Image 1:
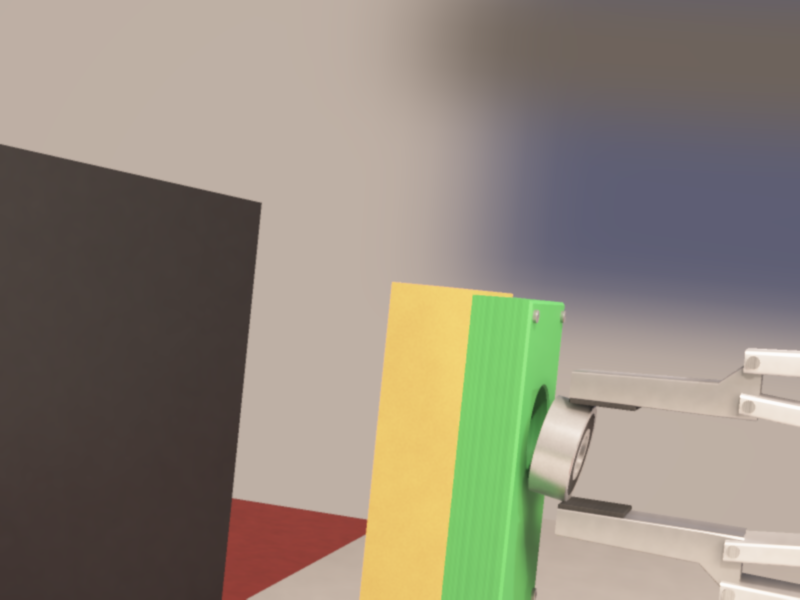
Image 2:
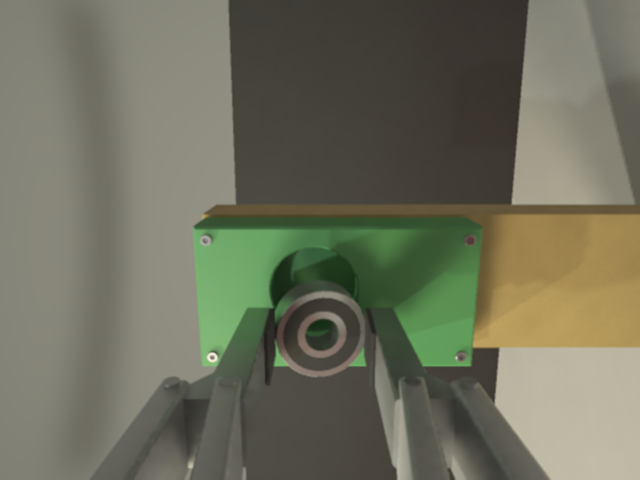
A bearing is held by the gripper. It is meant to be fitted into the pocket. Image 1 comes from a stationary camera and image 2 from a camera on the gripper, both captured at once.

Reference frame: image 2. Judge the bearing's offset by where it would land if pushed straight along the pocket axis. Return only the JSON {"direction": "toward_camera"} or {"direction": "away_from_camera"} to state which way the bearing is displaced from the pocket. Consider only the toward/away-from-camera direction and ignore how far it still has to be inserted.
{"direction": "away_from_camera"}
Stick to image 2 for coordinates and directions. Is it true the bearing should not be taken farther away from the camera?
Yes
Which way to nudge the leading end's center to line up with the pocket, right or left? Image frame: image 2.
left
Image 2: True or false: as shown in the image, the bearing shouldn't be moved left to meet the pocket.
False
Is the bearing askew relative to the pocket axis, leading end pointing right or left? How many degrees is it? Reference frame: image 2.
10° left
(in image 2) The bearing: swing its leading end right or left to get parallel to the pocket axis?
right
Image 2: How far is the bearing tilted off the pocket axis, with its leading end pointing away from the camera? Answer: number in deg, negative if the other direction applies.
1
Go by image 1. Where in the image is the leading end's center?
[545, 442]
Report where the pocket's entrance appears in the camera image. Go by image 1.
[538, 435]
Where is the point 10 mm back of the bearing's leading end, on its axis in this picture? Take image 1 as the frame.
[571, 451]
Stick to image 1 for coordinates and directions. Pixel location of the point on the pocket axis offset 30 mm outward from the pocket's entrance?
[618, 446]
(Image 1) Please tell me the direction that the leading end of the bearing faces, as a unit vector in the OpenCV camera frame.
[-0.92, -0.27, 0.29]
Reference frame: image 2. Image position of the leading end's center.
[316, 321]
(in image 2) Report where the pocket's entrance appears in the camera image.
[314, 289]
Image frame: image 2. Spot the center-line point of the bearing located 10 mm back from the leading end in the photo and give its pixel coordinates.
[320, 330]
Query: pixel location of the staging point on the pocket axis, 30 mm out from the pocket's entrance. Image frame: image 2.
[313, 317]
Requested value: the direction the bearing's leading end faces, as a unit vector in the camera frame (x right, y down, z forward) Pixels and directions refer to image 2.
[-0.17, -0.22, 0.96]
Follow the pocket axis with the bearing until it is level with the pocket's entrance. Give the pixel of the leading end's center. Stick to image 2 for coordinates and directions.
[316, 316]
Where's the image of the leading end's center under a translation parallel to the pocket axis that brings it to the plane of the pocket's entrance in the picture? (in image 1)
[531, 440]
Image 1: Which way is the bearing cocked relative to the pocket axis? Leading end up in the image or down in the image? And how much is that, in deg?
10° up
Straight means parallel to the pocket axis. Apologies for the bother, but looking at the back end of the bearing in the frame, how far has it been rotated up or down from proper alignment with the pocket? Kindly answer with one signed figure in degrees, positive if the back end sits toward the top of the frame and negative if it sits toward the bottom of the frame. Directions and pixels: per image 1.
-10°
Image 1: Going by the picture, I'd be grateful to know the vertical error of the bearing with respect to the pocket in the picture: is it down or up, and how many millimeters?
Down, 2.4 mm
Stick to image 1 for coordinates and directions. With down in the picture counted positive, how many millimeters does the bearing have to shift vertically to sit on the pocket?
-2.4 mm
